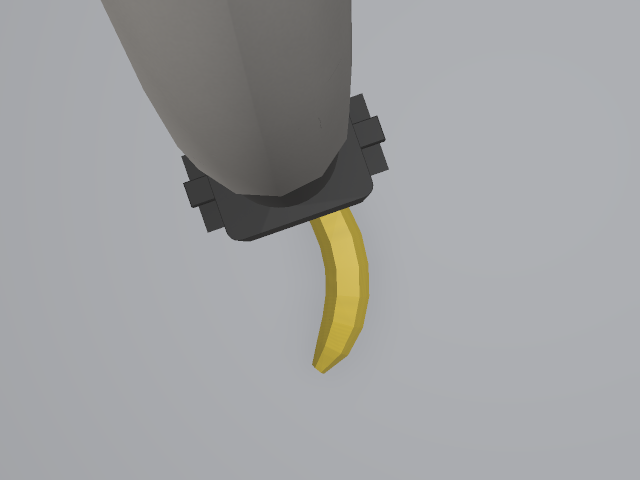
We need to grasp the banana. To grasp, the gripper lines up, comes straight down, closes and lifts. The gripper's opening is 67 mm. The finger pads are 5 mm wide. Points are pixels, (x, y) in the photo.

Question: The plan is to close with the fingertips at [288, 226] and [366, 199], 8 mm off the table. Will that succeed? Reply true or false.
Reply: true
